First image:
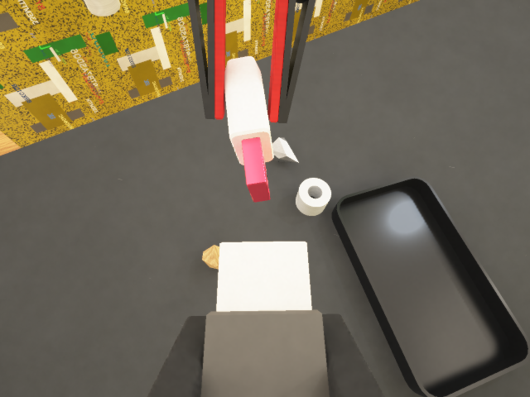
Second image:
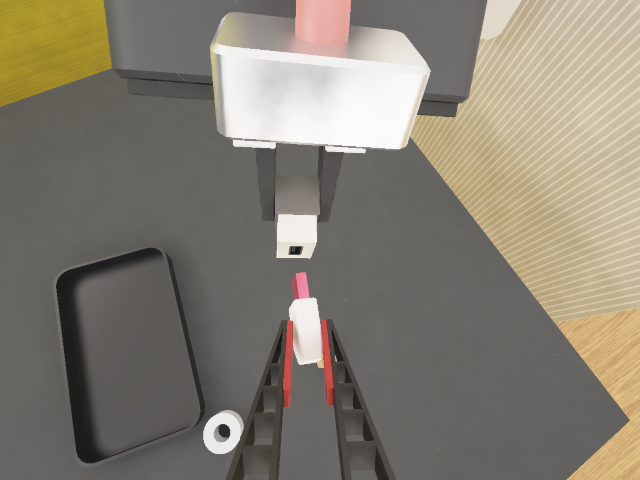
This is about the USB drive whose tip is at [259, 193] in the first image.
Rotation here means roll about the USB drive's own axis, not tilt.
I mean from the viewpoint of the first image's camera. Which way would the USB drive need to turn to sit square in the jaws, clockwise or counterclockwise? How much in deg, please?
11° clockwise
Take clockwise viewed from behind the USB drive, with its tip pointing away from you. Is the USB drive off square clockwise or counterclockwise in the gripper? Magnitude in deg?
11° clockwise
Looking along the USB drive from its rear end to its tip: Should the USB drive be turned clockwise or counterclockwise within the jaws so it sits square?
Counterclockwise
